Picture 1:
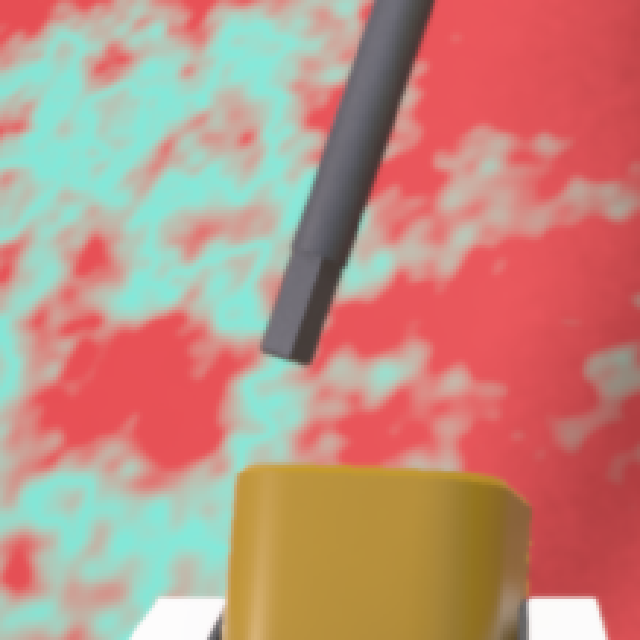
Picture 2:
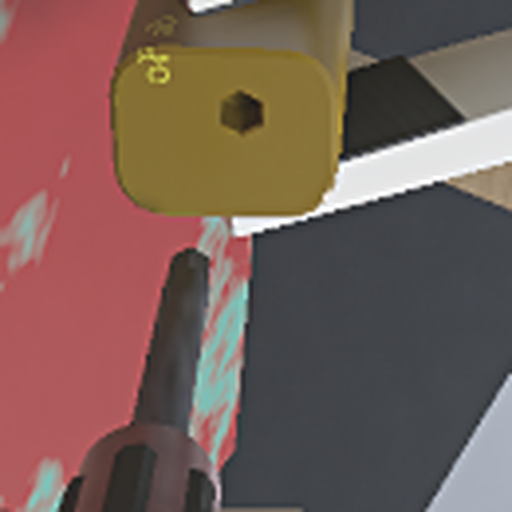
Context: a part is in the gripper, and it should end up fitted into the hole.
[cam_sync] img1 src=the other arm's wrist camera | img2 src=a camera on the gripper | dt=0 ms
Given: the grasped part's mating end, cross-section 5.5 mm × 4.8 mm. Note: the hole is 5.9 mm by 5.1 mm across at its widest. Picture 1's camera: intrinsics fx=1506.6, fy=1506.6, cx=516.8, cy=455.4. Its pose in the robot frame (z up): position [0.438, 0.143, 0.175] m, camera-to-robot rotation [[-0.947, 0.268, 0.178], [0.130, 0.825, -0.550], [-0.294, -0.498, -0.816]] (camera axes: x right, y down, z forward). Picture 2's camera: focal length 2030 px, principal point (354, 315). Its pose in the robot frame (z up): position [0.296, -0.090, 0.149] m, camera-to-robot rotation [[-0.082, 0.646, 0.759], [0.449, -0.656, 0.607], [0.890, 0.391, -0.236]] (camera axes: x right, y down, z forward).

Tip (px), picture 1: (284, 359)
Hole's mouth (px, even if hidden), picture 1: (424, 483)
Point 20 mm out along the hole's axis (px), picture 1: (438, 261)
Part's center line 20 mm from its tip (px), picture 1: (352, 157)
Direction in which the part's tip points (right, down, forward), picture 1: [-0.31, 0.95, -0.02]
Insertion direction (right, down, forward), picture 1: [-0.06, 0.99, -0.13]
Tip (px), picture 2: (190, 267)
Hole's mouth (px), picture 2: (239, 113)
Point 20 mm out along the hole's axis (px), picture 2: (224, 191)
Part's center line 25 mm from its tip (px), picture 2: (179, 326)
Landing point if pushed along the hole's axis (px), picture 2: (200, 220)
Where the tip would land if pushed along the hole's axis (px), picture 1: (274, 482)
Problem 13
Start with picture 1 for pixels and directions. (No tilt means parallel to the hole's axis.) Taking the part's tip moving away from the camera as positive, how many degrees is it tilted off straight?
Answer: 8°
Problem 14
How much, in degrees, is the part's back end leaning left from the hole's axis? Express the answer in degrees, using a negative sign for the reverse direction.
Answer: -14
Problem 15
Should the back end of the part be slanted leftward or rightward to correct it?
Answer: It should be slanted leftward.
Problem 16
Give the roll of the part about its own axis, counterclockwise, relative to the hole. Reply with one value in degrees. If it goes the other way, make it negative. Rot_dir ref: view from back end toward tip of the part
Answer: -4
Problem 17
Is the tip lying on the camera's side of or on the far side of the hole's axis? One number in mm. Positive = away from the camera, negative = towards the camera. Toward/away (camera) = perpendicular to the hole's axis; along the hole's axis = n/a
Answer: 9
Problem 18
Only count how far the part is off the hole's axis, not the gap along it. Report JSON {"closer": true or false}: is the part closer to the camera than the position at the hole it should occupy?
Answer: {"closer": false}
